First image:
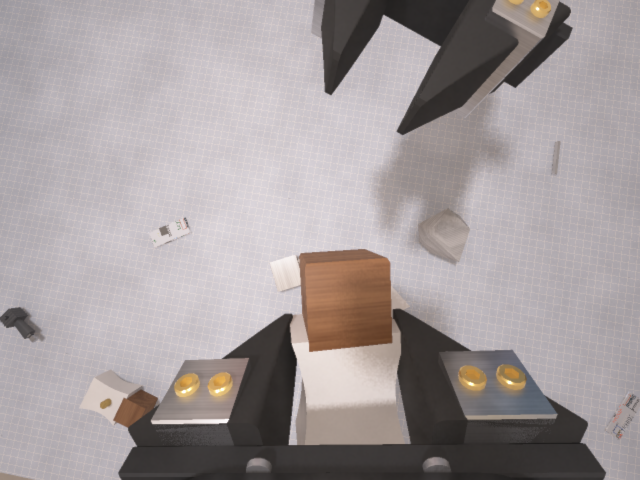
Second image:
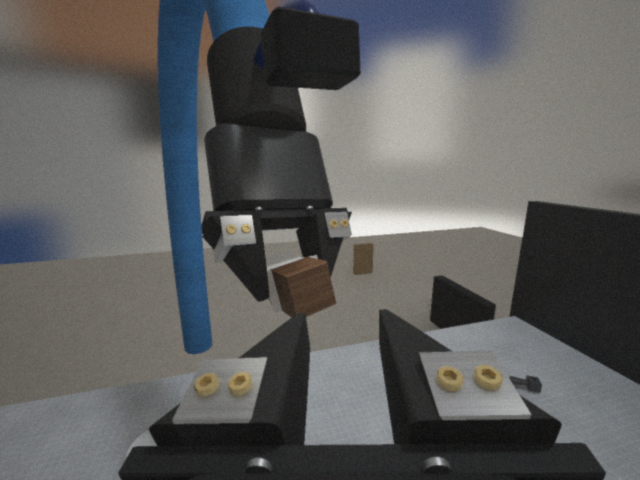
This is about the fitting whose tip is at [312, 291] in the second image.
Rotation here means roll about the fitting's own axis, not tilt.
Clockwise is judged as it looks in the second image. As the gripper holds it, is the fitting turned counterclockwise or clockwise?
counterclockwise
